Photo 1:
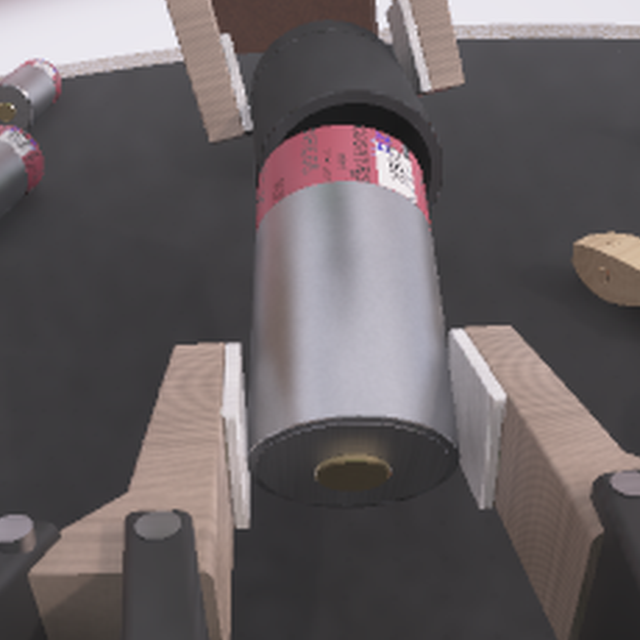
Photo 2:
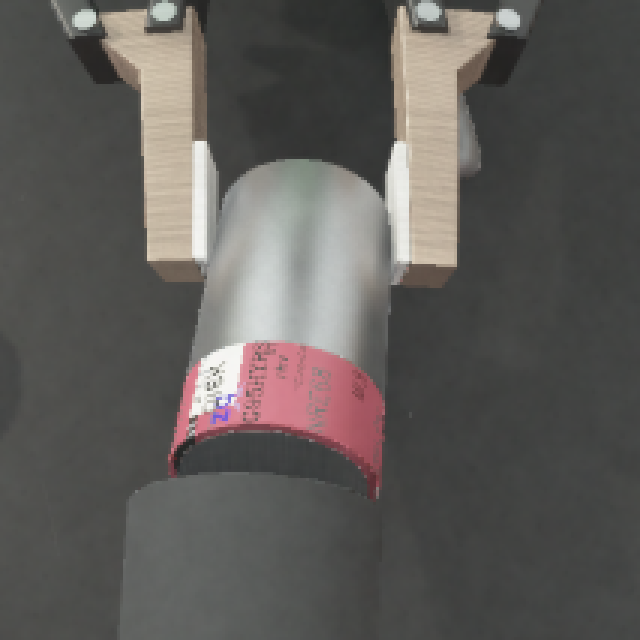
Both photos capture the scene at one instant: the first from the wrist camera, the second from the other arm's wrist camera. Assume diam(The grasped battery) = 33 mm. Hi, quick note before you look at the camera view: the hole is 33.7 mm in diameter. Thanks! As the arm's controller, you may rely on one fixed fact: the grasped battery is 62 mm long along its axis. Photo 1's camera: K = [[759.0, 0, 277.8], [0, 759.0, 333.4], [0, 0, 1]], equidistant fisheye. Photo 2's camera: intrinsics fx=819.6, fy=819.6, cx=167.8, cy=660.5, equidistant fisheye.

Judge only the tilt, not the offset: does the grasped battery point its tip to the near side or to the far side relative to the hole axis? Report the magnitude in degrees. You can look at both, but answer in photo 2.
near side, 14 degrees
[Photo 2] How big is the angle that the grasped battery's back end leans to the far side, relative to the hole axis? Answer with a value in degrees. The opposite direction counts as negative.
14
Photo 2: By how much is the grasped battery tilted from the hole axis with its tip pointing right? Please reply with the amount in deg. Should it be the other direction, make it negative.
-5
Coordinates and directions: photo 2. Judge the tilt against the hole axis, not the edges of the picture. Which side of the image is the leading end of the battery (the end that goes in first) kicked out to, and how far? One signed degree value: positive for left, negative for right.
5°
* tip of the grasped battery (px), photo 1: [340, 187]
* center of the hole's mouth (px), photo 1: [351, 177]
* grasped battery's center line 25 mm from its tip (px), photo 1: [345, 284]
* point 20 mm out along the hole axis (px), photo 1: [365, 230]
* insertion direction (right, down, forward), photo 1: [-0.05, -0.66, 0.75]
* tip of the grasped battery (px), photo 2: [273, 484]
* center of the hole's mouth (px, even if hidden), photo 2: [254, 509]
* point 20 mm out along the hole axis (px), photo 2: [259, 390]
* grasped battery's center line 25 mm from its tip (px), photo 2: [289, 360]
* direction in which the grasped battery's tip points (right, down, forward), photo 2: [-0.17, 0.94, -0.29]
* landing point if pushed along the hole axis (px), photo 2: [272, 509]
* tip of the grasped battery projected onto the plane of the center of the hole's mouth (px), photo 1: [338, 177]
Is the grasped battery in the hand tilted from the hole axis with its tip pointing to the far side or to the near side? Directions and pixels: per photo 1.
near side
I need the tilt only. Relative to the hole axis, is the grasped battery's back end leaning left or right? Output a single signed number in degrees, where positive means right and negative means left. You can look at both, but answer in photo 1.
-7
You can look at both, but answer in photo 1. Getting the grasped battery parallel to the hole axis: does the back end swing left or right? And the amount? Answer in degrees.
right, 7 degrees
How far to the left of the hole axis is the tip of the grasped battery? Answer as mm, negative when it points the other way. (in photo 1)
2.6
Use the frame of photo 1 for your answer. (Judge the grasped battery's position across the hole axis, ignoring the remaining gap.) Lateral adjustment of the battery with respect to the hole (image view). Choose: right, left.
Right
